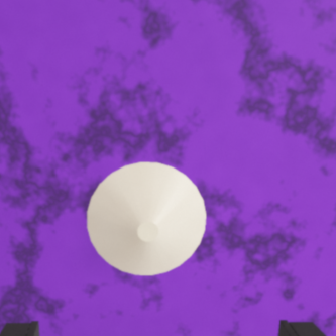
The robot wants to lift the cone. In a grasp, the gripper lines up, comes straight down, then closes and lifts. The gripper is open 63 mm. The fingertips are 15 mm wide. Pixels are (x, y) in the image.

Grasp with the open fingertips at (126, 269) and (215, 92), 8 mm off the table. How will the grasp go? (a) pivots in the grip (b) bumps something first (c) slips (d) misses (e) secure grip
c
